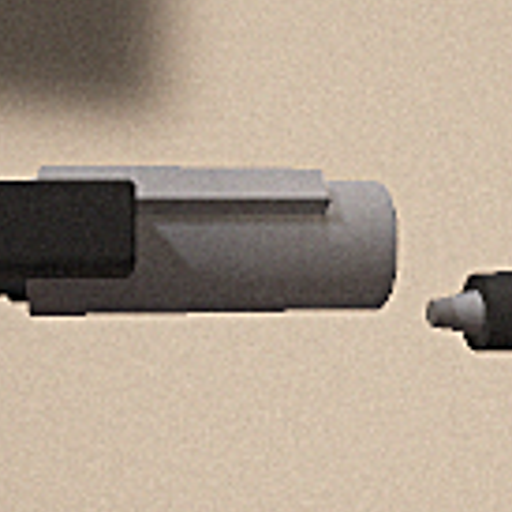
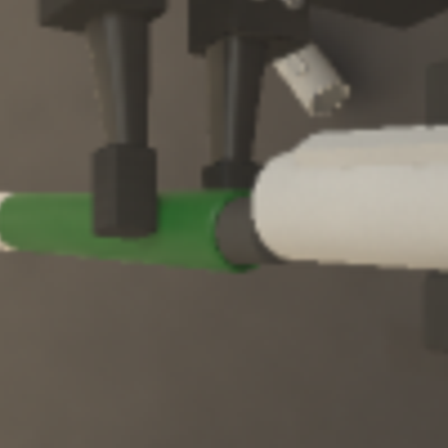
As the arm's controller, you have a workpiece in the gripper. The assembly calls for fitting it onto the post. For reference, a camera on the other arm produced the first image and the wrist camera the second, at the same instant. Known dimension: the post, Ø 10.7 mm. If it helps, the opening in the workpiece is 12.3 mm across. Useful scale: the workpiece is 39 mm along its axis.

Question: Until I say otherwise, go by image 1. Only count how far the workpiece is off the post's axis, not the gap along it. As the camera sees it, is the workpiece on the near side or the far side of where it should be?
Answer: the near side
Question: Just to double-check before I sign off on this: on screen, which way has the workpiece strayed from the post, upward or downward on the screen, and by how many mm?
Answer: Upward, 8.0 mm
